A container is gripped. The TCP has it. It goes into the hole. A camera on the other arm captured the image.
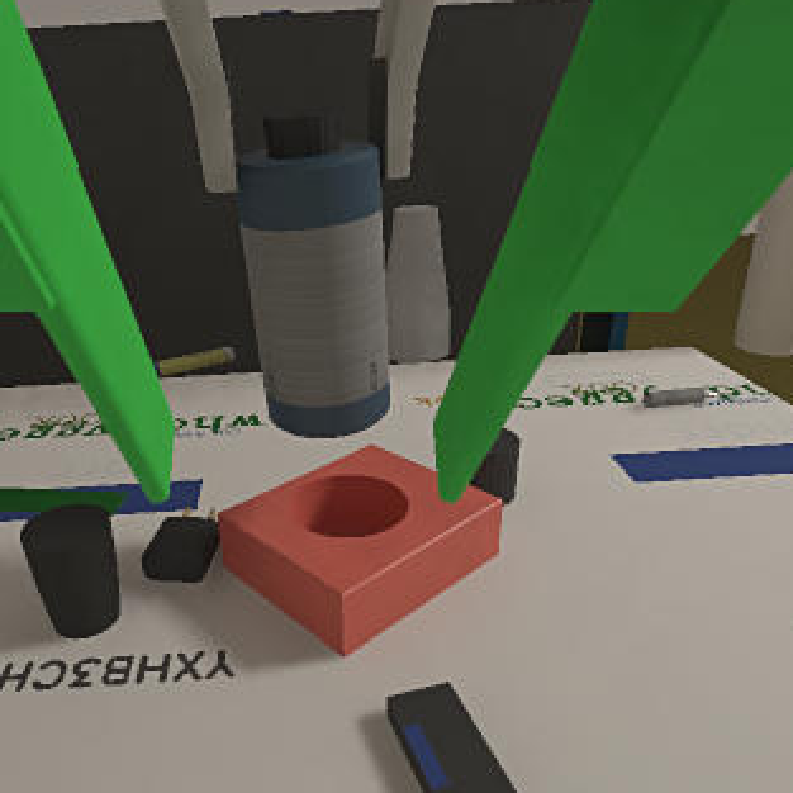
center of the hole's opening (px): (347, 503)
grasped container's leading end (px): (329, 410)
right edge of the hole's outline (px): (408, 502)
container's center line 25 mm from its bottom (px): (323, 354)
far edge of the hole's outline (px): (346, 474)
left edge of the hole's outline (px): (287, 505)
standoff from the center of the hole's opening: 41.8 mm
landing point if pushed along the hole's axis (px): (332, 497)
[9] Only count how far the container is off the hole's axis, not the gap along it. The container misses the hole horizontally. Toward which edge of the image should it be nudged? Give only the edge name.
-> right
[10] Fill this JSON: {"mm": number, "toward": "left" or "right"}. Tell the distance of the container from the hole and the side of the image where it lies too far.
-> {"mm": 6.6, "toward": "left"}
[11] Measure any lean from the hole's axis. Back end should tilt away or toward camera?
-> away
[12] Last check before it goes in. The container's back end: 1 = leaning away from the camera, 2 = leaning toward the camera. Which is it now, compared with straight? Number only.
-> 2
